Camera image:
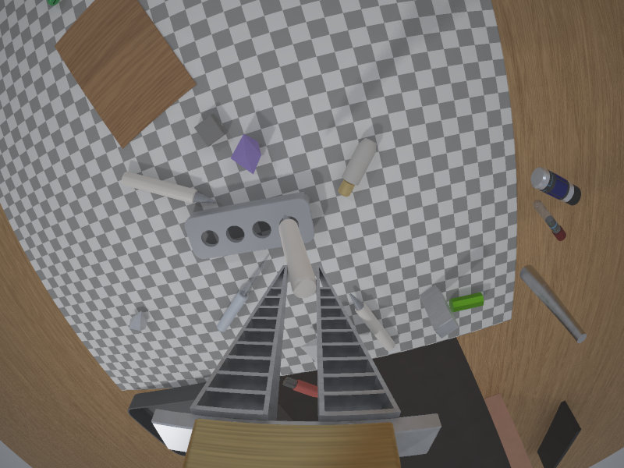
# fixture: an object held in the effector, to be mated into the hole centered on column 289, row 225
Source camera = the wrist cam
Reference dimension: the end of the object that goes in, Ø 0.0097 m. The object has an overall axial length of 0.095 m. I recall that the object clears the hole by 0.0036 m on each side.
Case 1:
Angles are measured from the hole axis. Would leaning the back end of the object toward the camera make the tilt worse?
Yes

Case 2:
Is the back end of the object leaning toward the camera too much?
Yes

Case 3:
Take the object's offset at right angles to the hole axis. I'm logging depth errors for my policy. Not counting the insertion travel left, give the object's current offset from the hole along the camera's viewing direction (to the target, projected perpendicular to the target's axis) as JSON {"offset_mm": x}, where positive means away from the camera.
{"offset_mm": -22}

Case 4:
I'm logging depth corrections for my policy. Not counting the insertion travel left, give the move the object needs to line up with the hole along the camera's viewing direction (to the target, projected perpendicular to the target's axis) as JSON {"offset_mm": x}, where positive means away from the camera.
{"offset_mm": 22}

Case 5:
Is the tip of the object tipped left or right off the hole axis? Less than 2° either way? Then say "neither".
left

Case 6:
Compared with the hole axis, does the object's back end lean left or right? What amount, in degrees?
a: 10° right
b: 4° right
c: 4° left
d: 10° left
a

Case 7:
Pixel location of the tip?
(285, 215)

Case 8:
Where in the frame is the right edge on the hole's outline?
(298, 226)

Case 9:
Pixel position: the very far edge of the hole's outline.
(287, 233)

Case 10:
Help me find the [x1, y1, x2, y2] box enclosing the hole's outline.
[279, 216, 298, 234]

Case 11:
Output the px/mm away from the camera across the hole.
1.0

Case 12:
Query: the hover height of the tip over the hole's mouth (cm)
3.3 cm

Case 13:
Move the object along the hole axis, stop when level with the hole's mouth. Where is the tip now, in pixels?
(287, 200)
